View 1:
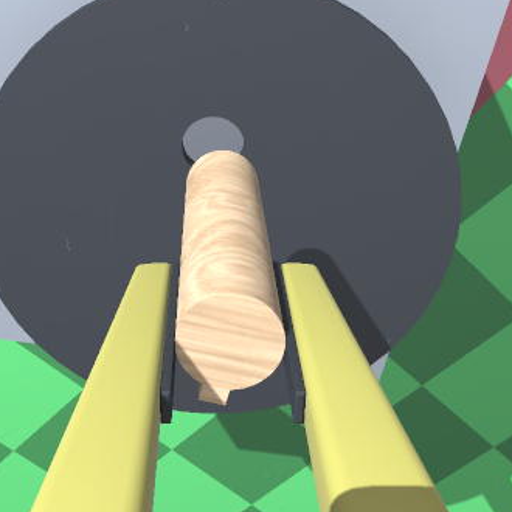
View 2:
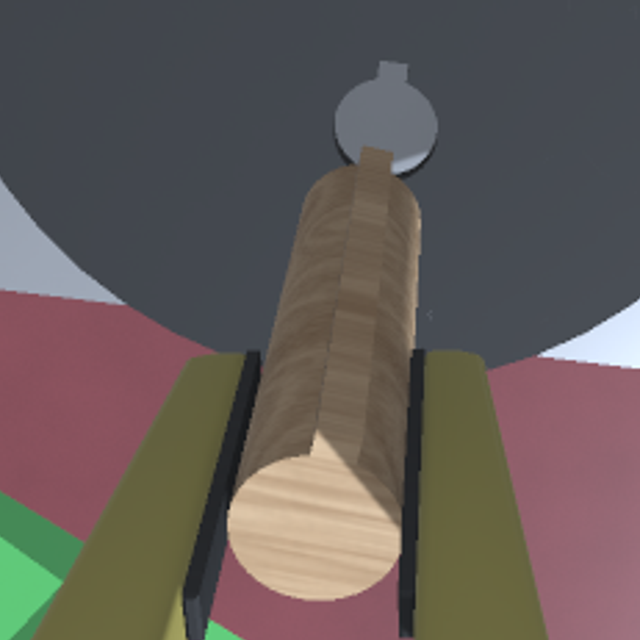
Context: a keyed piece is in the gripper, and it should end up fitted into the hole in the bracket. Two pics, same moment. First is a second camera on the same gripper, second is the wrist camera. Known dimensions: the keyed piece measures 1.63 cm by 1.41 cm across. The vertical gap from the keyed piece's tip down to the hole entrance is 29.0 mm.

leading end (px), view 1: [222, 185]
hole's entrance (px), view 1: [213, 146]
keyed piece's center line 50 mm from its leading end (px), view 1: [228, 299]
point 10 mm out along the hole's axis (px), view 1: [212, 164]
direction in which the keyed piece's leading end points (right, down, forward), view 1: [0.00, -0.44, 0.90]
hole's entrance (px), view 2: [385, 131]
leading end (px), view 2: [361, 220]
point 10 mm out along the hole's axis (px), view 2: [383, 148]
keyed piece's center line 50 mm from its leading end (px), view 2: [328, 447]
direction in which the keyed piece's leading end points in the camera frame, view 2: [-0.02, -0.46, 0.89]
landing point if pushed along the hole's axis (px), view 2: [370, 161]
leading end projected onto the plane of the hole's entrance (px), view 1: [222, 129]
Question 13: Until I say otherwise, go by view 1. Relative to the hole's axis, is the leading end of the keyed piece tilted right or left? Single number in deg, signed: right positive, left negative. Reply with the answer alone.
-1
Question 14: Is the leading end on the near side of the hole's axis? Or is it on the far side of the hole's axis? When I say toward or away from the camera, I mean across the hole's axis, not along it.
near side
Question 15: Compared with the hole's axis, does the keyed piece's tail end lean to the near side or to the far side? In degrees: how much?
near side, 7°
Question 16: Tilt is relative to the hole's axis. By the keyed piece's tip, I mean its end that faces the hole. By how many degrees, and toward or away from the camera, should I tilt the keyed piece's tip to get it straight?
7 degrees, toward the camera.
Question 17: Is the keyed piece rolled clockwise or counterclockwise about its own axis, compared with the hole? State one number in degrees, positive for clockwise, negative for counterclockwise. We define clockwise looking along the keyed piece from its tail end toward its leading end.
6
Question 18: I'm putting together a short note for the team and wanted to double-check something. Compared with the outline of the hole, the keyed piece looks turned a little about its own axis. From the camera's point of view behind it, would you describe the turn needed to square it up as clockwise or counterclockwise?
Counterclockwise
